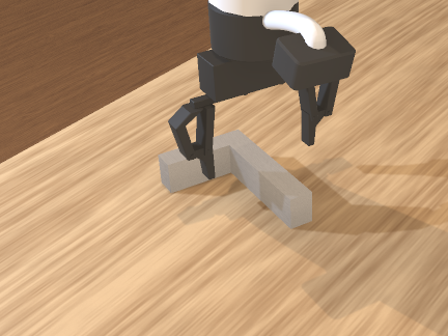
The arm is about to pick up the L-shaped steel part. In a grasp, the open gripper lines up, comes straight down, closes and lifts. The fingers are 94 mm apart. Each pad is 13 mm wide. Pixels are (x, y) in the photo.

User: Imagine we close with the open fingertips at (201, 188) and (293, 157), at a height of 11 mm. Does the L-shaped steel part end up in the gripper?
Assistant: Yes.
